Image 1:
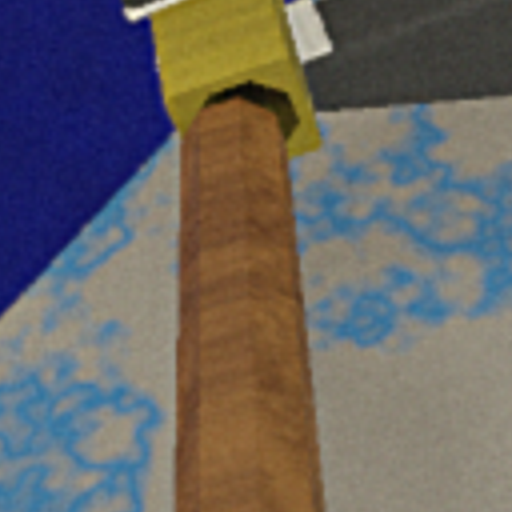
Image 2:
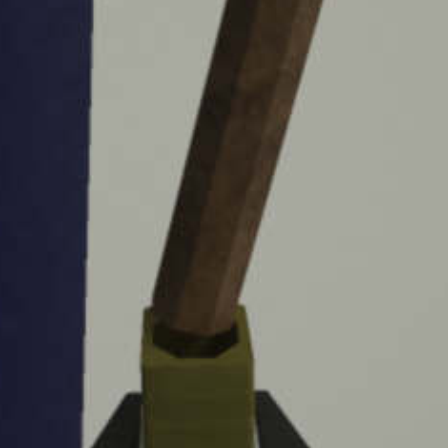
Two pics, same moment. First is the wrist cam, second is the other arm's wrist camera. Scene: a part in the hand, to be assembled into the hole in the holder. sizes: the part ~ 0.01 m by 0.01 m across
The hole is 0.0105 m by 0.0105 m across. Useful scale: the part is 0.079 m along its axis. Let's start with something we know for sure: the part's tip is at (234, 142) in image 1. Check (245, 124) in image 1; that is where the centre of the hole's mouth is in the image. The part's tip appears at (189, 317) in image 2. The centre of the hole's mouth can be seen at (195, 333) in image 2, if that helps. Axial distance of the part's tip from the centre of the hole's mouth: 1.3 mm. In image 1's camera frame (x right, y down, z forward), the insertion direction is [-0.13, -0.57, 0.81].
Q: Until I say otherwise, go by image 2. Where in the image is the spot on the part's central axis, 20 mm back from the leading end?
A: (228, 168)
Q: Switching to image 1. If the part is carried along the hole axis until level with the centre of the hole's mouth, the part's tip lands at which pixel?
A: (232, 133)
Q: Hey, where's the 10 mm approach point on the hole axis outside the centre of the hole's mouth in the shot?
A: (260, 191)
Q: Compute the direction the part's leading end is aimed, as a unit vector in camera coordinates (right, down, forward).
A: [-0.01, -0.38, 0.93]
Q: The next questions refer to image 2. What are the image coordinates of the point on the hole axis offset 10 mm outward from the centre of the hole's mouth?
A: (193, 260)
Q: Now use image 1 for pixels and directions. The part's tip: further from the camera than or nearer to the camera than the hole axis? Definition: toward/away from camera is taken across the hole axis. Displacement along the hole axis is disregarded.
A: further
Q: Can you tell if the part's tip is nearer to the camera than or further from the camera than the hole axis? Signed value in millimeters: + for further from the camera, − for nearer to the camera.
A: 0.9
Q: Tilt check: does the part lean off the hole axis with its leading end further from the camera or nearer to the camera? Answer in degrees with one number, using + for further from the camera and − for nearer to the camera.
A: 14
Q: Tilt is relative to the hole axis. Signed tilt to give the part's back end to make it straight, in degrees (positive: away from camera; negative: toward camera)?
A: +14°
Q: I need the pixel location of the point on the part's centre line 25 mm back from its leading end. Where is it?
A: (240, 278)
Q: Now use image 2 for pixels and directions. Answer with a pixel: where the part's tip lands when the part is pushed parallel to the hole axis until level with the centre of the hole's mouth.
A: (189, 326)
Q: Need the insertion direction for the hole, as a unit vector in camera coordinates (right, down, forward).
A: [0.03, 0.95, 0.30]
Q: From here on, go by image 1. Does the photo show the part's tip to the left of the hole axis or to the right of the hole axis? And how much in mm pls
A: 1.5 mm left
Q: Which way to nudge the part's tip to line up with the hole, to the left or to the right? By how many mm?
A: 1.5 mm right
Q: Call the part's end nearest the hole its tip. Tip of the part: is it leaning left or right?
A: Right.
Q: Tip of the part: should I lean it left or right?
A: Left.
